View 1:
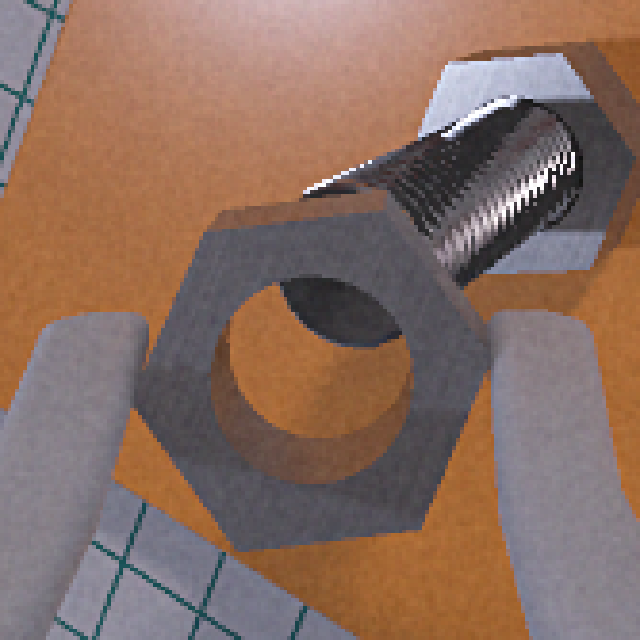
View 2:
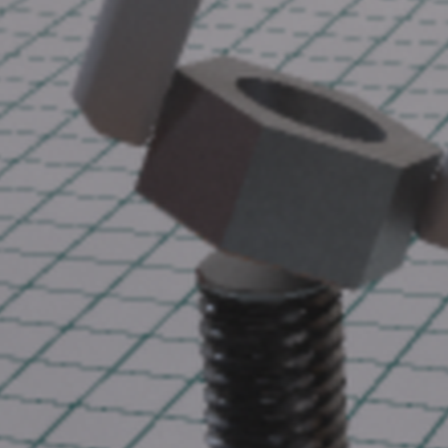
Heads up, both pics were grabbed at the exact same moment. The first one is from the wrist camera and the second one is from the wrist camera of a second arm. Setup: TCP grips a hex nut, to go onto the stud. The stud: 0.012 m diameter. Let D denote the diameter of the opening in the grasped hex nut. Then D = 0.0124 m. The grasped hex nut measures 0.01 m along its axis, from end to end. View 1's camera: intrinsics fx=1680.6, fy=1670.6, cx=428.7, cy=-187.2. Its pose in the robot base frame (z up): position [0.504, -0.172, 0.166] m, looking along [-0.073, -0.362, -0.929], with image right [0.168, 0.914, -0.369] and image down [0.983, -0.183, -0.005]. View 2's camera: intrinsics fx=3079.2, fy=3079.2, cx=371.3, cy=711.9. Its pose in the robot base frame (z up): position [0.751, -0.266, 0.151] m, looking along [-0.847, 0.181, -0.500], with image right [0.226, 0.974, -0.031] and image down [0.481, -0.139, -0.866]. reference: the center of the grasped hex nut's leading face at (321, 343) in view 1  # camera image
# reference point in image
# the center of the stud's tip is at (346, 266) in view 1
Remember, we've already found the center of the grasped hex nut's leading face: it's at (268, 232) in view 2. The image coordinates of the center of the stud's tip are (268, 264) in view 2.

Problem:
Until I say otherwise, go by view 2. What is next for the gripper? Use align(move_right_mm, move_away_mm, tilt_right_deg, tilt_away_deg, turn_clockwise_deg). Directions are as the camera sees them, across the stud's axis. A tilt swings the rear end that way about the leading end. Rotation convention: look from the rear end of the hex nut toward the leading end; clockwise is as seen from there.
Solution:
align(-0.1, 4.1, -22, -6, 0)
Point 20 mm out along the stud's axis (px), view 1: (203, 350)
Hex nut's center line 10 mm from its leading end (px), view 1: (311, 379)
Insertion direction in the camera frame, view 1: [0.37, 0.01, 0.93]
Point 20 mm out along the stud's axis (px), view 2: (255, 17)
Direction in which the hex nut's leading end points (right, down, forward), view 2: [-0.34, 0.86, 0.37]
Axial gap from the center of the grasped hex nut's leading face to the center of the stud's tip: 4.2 mm
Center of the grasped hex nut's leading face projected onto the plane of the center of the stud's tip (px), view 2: (270, 283)
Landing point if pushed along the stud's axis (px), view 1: (347, 325)
